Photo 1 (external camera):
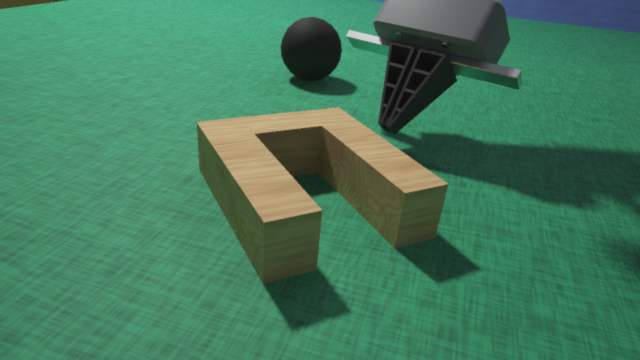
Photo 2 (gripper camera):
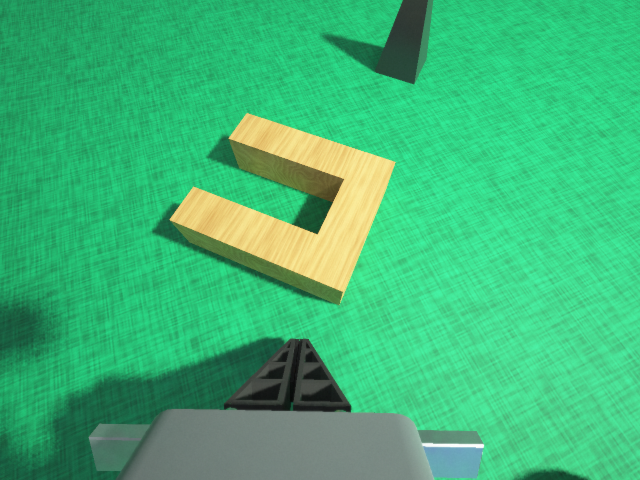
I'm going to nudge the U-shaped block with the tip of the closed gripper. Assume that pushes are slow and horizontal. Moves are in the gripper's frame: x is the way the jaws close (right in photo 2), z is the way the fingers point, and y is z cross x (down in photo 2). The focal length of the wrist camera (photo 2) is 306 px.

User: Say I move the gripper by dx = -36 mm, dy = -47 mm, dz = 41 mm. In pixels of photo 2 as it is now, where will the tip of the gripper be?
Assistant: (243, 236)

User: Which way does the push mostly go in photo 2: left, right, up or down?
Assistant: up

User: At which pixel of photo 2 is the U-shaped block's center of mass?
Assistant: (299, 206)

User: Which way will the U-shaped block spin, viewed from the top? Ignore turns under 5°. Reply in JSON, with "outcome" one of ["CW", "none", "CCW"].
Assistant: {"outcome": "CW"}

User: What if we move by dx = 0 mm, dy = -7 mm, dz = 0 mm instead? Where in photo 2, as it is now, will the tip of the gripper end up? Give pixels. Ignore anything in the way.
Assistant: (299, 335)

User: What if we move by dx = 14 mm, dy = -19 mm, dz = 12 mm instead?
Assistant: (326, 303)
